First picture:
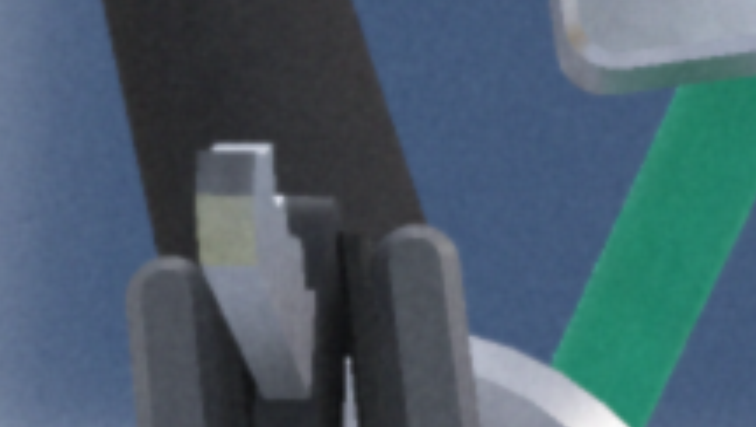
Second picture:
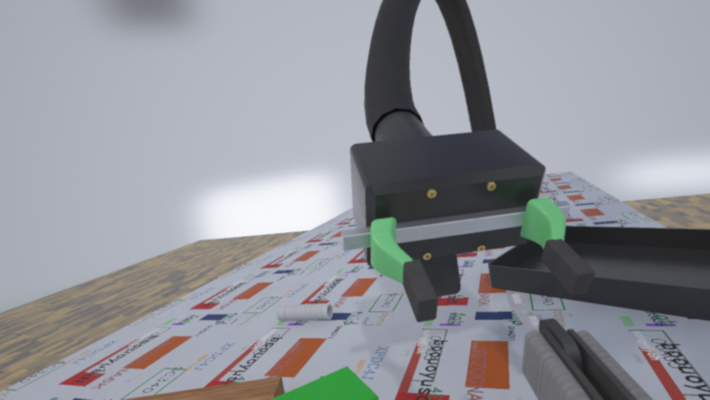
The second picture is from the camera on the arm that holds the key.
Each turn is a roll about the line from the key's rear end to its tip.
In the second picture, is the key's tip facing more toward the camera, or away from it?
Away

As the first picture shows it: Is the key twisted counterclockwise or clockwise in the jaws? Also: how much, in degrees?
Clockwise, 9°
